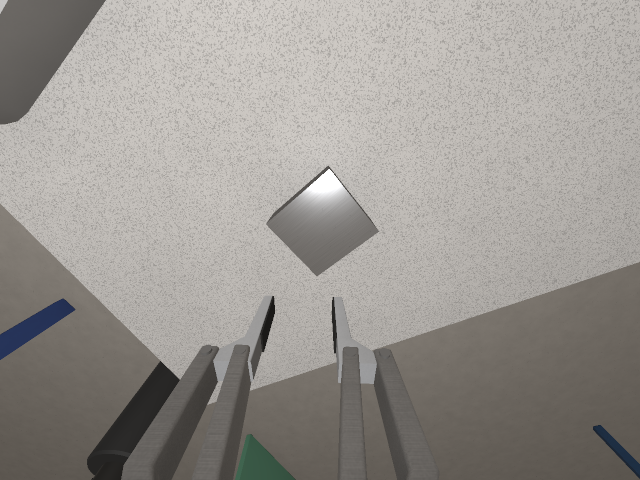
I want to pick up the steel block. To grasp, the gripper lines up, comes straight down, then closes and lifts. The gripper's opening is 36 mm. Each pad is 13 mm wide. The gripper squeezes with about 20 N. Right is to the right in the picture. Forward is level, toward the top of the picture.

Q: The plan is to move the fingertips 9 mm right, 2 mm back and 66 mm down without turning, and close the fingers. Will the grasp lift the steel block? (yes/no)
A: no

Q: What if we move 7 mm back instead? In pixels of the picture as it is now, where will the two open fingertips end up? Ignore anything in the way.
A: (275, 312) and (331, 313)

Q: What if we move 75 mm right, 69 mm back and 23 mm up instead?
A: (390, 414) and (446, 415)

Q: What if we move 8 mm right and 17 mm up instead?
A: (283, 323) and (347, 324)

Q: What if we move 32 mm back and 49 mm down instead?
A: (288, 298) and (329, 299)

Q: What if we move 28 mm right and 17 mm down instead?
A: (319, 288) and (371, 289)

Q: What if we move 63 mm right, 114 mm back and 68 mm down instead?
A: (352, 349) and (385, 350)

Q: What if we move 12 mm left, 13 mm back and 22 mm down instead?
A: (265, 298) and (314, 299)
